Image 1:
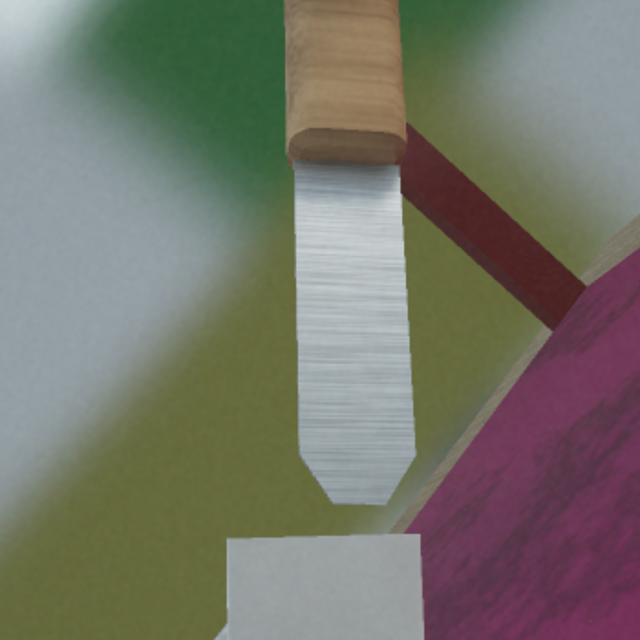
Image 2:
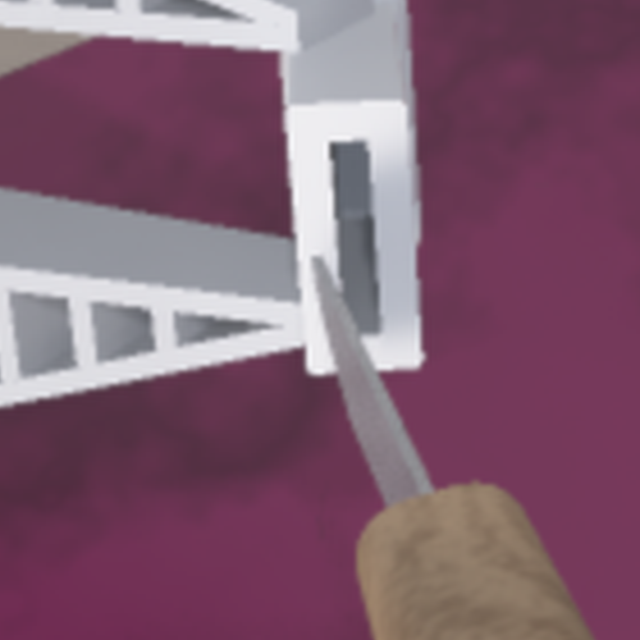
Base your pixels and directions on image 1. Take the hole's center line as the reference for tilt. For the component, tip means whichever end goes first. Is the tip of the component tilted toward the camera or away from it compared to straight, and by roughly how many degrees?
Toward the camera, 9°

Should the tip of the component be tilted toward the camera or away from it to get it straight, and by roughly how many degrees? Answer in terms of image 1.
Away from the camera, 9°

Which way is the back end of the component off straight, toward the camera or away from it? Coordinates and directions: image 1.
Away from the camera, by 9°.

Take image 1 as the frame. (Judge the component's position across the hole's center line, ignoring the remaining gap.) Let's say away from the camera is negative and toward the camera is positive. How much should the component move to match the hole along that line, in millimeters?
-3.6 mm

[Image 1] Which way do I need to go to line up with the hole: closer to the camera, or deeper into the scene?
Deeper into the scene.

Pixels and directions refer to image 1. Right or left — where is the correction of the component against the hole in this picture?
Left
